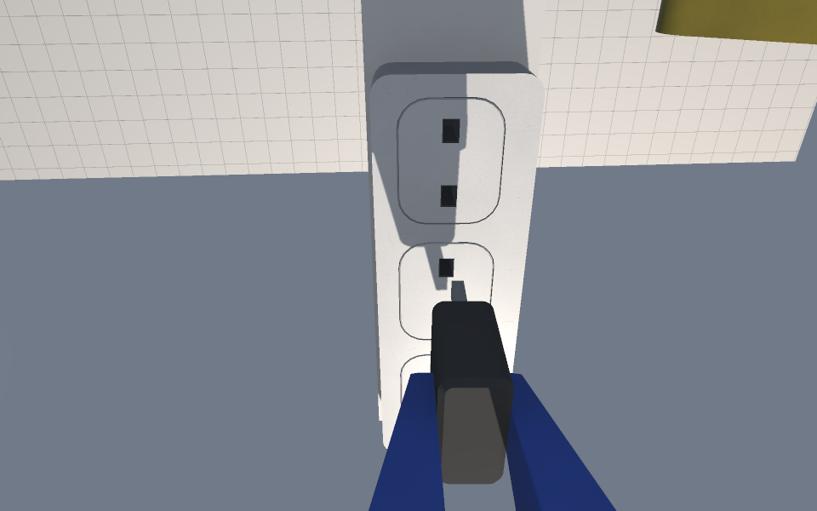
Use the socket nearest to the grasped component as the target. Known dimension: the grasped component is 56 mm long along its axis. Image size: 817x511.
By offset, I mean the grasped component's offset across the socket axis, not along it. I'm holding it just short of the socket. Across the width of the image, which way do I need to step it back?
To the left.
